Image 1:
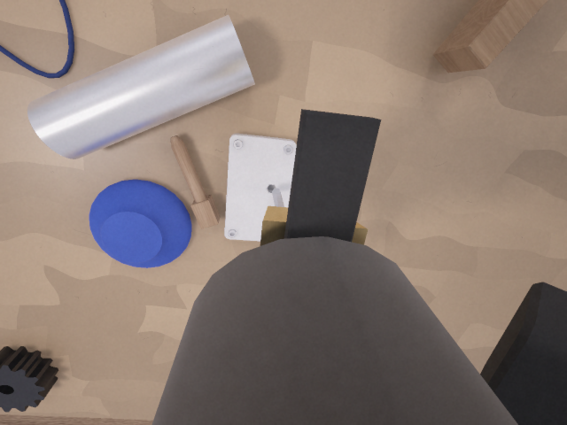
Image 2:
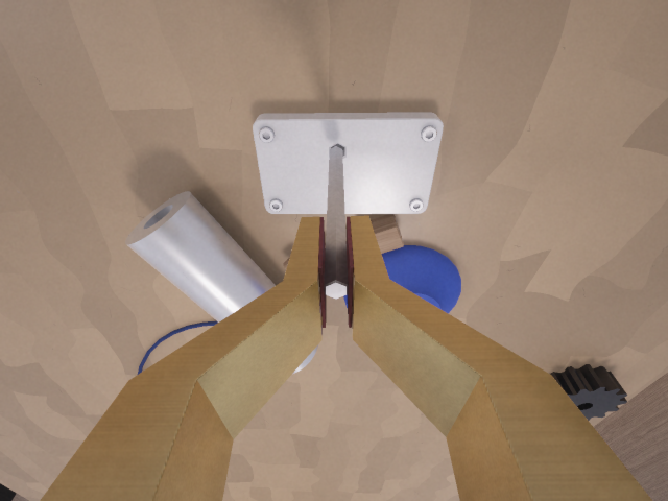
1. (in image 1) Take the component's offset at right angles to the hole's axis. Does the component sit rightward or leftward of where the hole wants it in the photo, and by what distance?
Rightward, 2.5 mm
